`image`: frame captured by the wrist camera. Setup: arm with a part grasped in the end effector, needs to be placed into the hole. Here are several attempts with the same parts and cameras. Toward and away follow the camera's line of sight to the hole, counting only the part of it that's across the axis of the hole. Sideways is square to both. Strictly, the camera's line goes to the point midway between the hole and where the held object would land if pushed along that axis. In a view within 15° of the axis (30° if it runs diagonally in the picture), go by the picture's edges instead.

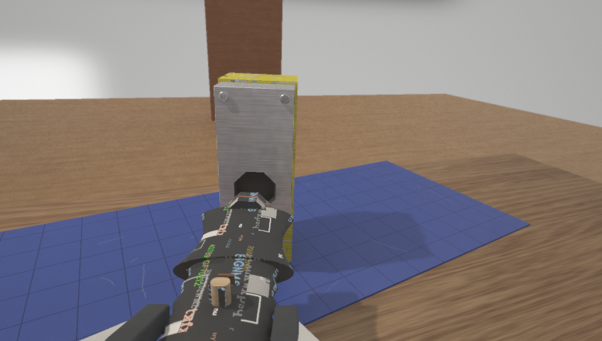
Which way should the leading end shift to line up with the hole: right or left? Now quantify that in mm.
0.0 mm
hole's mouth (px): [255, 191]
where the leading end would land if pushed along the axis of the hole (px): [255, 191]

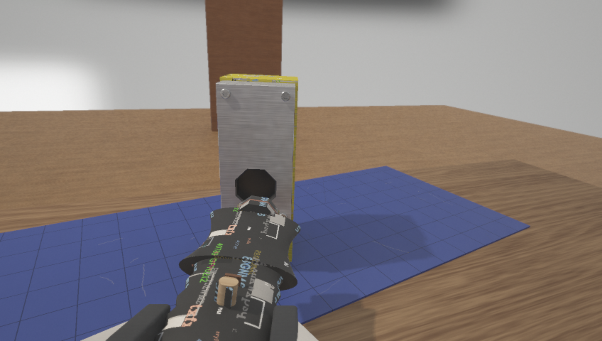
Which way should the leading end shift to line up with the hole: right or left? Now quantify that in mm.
left, 5.1 mm
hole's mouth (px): [255, 188]
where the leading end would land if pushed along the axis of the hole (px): [262, 195]

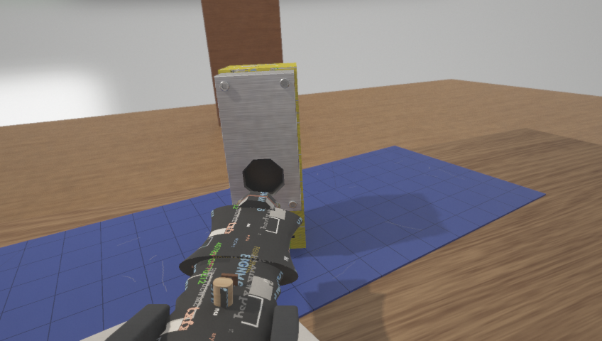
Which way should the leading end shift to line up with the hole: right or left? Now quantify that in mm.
left, 1.4 mm
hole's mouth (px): [263, 178]
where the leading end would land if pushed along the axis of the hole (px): [264, 187]

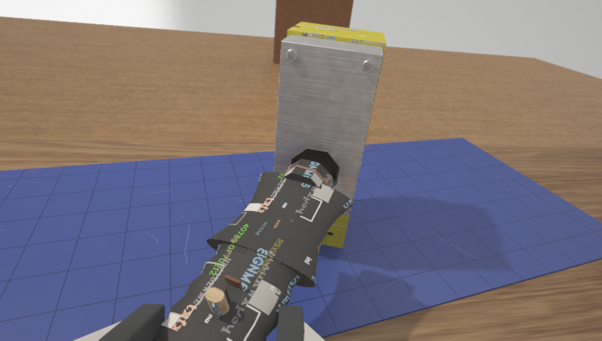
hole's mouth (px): [314, 171]
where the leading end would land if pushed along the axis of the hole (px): [314, 166]

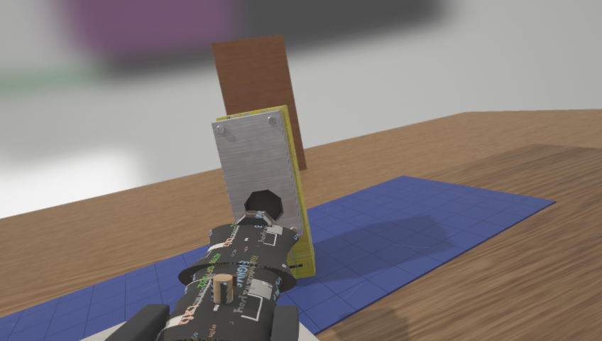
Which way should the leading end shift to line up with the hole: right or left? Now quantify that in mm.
left, 0.6 mm
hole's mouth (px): [264, 208]
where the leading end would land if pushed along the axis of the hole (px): [265, 206]

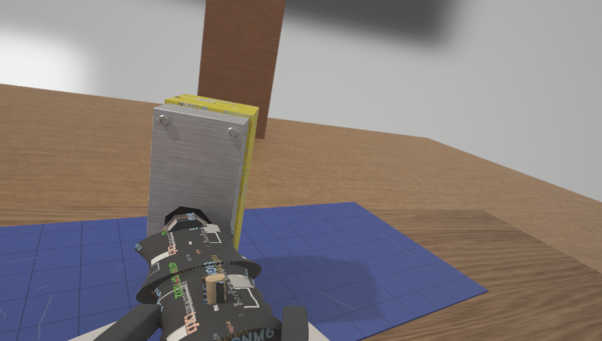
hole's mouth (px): [188, 228]
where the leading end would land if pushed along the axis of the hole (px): [188, 229]

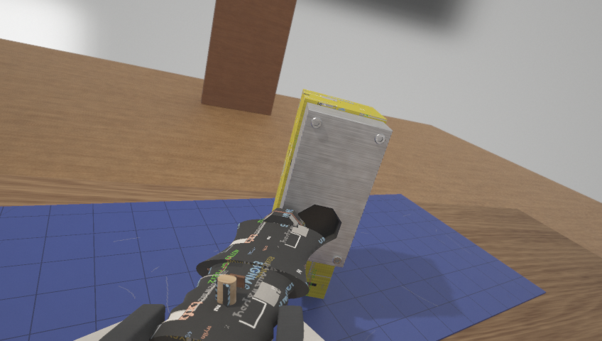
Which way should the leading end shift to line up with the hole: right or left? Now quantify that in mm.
right, 18.7 mm
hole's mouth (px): [317, 225]
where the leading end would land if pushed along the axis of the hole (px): [284, 224]

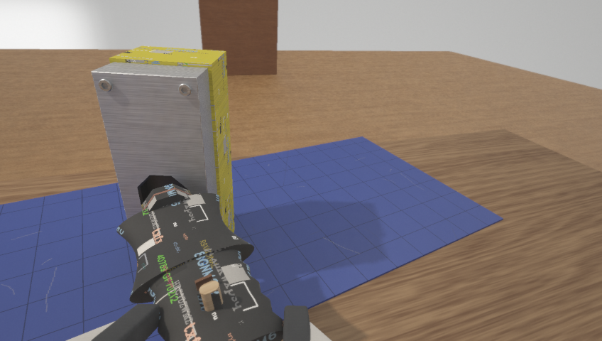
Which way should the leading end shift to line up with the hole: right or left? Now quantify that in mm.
left, 3.5 mm
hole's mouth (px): [164, 196]
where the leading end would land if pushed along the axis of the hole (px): [171, 197]
